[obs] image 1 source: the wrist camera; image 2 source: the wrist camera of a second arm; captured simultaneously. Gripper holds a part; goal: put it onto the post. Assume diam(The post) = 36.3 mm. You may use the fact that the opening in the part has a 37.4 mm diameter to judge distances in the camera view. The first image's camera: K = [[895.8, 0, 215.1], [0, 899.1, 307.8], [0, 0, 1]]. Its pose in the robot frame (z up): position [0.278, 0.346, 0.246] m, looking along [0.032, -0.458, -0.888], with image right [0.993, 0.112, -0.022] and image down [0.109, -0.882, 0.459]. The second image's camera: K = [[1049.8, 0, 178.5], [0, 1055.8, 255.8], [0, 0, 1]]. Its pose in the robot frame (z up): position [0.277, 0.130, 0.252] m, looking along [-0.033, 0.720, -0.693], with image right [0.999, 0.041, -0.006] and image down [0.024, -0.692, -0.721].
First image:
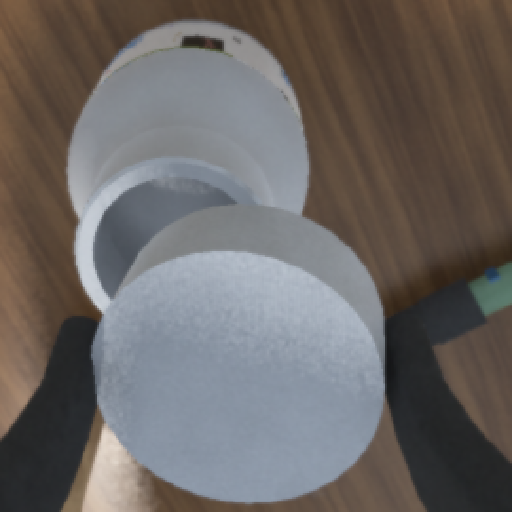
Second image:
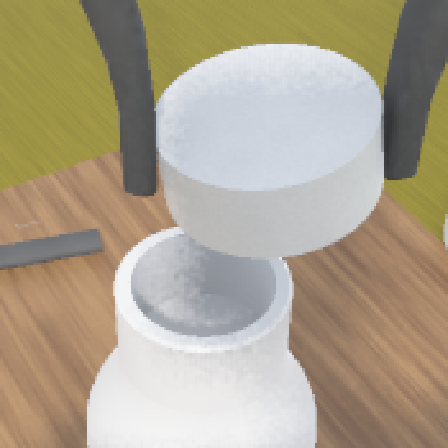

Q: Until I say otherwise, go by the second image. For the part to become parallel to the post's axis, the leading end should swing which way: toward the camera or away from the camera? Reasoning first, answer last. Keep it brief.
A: Leading end at (273, 181)
10 mm back along its center line: (268, 139)
If it were straight, that would be at (276, 137)
The difference has a component of 1.3 px toward the camera
At about 3.43 px/mm, that's 1.3 / 3.43 = 0.4 mm
Its tail end leans asin(0.4 / 10) = 2° that way, so its leading end points away from the camera
=> Toward
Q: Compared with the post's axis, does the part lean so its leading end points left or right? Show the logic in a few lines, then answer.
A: Leading end at (273, 181)
10 mm back along its center line: (268, 139)
If it were straight, that would be at (276, 137)
The difference has a component of 7.7 px left
At about 5.59 px/mm, that's 7.7 / 5.59 = 1.4 mm
Its tail end leans asin(1.4 / 10) = 8° that way, so its leading end points right
=> Right
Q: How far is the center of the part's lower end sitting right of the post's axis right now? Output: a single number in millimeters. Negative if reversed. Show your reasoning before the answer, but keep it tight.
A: Leading end at (273, 181), post at (203, 281)
Gap along the axis ≈ 25.6 mm
Pushed straight on, it lands at (266, 278)
Its miss has a component of 62.5 px right
Scale that way ≈ 4.94 px/mm
Offset = 62.5 / 4.94 = 12.7 mm
=> 12.7
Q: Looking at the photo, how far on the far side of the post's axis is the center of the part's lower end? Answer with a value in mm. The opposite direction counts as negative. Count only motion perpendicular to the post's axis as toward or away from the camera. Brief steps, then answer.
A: The second image: leading end at (273, 181), post at (203, 281)
The first image: leading end at (249, 328), post at (176, 257)
Let g be the gap along the axis, d the offset away from the second image's camera, and s the offset to the right in the second image
s ≈ 12.7 mm
In the second image it looks 18.8 mm out along the axis: 0.7 g + 0.71 d - 0.03 s = 18.8
In the first image it looks 8.9 mm out along the axis: 0.41 g - 0.91 d - 0.01 s = 8.9
Solving: g = 25.7 mm, d = 1.7 mm
=> 1.7
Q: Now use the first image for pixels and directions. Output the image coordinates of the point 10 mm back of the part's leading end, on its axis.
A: (240, 362)
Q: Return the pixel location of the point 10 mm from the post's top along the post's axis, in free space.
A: (172, 281)
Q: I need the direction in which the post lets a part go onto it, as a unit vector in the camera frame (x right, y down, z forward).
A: [0.02, -0.46, 0.89]
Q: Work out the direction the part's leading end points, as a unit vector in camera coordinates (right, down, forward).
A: [0.16, -0.47, 0.87]
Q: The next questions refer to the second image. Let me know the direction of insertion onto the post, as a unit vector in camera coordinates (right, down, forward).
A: [0.01, 0.72, 0.69]
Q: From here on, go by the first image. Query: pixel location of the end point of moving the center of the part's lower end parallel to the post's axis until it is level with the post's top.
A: (248, 258)
